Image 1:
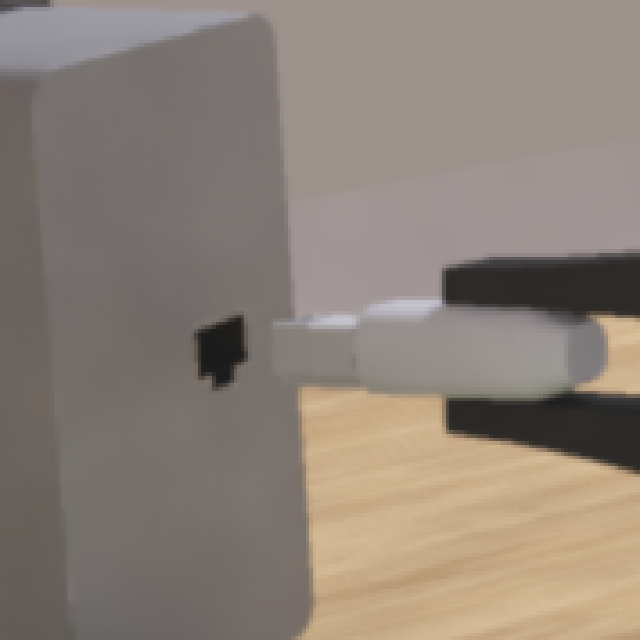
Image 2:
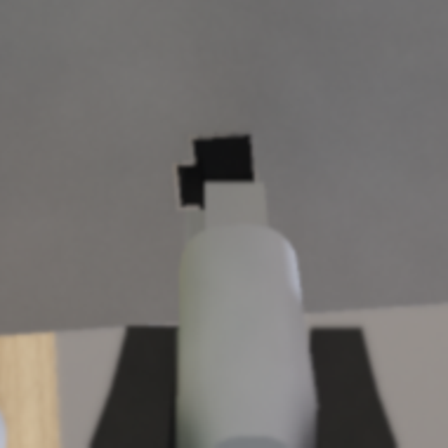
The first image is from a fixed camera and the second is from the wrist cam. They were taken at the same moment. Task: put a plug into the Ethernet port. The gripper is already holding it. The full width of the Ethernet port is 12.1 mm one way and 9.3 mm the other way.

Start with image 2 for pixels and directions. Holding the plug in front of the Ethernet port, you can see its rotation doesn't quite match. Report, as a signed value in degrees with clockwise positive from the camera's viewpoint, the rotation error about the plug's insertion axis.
+5.0 degrees
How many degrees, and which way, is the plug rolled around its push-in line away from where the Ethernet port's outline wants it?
5.0° clockwise.
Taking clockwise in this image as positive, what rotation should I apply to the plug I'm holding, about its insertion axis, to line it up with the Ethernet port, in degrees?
-5.0°
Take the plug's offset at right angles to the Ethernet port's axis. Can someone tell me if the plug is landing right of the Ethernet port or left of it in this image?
It's landing right of it.
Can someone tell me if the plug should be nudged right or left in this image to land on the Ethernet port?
It should be nudged left.
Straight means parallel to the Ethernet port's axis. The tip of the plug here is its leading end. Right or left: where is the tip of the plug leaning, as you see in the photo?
left
